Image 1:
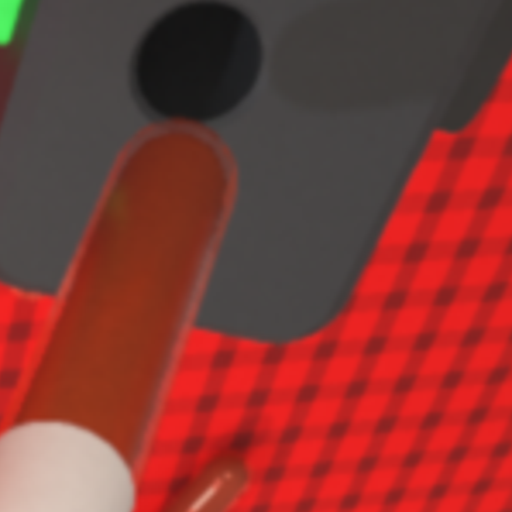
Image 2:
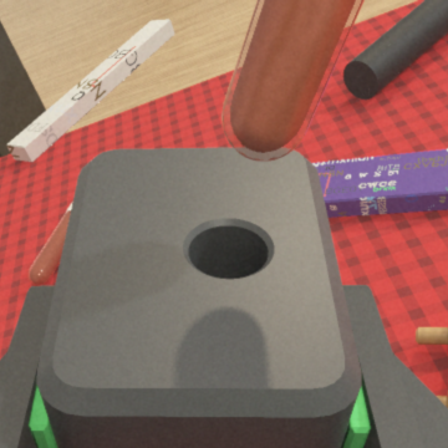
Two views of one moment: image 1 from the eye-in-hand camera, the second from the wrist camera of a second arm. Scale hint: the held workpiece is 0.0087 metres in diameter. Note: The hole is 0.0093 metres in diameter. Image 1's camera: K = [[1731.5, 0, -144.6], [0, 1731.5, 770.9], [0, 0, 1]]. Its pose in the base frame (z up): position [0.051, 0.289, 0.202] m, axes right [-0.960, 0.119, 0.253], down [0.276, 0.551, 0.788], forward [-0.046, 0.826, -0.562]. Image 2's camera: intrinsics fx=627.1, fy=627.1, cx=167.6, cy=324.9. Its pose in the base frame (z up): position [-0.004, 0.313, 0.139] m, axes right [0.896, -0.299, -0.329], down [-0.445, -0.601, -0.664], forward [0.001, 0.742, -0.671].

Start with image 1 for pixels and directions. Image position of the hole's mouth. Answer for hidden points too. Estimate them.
(200, 67)
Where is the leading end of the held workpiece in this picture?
(184, 156)
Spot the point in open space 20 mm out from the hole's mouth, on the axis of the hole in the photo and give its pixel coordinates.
(231, 208)
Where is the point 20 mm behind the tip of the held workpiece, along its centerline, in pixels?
(125, 308)
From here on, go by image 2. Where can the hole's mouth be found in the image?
(228, 247)
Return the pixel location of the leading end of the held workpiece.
(251, 153)
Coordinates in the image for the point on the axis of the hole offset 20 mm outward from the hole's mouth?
(236, 83)
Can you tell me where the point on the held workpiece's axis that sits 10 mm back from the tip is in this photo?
(287, 59)
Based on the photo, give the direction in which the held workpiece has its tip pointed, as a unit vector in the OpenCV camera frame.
[-0.24, 0.68, 0.69]
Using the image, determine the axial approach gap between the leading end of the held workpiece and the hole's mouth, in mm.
12
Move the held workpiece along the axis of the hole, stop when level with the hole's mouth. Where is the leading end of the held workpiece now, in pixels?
(244, 239)
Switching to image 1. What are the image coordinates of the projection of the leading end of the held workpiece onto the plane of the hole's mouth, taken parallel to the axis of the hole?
(169, 77)
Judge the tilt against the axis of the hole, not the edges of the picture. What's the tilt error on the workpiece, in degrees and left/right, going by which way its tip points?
15.4° right
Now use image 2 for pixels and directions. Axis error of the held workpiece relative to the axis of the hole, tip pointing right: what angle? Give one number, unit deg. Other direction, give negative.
-15.5
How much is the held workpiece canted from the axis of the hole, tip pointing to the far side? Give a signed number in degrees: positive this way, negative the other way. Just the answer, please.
-5.1
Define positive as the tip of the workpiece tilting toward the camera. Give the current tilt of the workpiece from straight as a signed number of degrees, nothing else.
5.1
